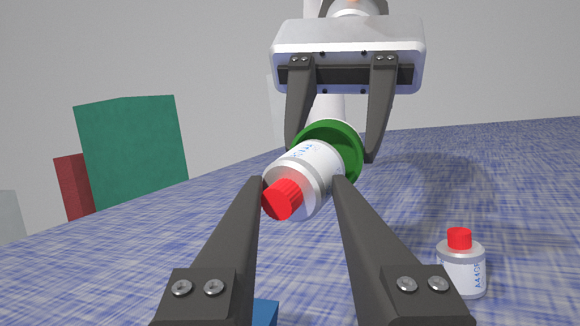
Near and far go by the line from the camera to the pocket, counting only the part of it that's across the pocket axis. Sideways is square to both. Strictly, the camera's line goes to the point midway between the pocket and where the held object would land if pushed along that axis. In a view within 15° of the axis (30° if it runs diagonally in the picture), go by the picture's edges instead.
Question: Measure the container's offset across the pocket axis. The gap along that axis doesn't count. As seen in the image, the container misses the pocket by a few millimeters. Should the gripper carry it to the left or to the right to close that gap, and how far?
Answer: To the right, 1.3 mm
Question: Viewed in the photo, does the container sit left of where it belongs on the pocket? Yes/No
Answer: Yes
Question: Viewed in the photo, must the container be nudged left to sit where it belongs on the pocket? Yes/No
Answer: No
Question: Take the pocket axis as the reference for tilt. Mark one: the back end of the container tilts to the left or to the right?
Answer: left
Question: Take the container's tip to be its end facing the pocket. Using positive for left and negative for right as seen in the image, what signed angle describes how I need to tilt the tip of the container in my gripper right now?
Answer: 9°
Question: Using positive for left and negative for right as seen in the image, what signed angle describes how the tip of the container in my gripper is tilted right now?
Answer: -9°
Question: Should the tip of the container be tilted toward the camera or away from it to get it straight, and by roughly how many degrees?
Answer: Away from the camera, 14°
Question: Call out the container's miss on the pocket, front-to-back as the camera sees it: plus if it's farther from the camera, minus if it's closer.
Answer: +1.7 mm
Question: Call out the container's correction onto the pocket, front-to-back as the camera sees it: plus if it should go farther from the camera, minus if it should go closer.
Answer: -1.7 mm
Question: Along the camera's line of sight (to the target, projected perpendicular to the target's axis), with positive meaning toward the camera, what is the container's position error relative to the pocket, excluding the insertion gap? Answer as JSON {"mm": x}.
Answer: {"mm": -1.7}
